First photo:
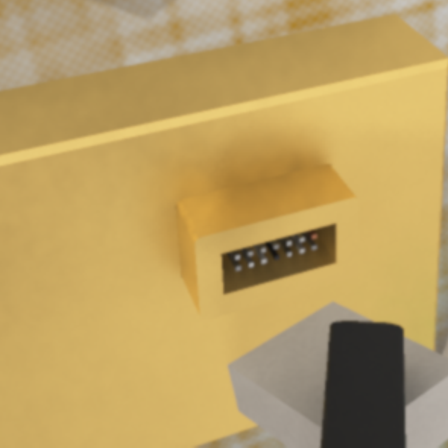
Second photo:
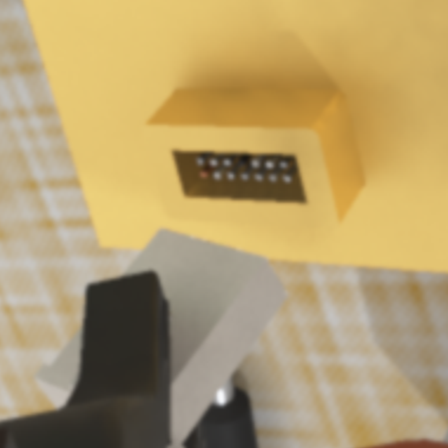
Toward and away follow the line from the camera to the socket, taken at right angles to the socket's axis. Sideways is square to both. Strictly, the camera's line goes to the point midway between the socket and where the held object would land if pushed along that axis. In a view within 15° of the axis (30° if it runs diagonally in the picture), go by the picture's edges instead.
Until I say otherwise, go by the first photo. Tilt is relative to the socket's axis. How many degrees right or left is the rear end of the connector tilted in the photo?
20° right.
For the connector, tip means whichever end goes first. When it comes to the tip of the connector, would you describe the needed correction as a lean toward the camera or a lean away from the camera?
Toward
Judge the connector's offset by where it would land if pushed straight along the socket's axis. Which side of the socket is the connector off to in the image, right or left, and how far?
Left, 5.8 mm
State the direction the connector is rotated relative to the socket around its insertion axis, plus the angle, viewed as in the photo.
counterclockwise, 3°
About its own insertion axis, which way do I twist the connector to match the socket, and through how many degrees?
Clockwise, through 3 degrees.
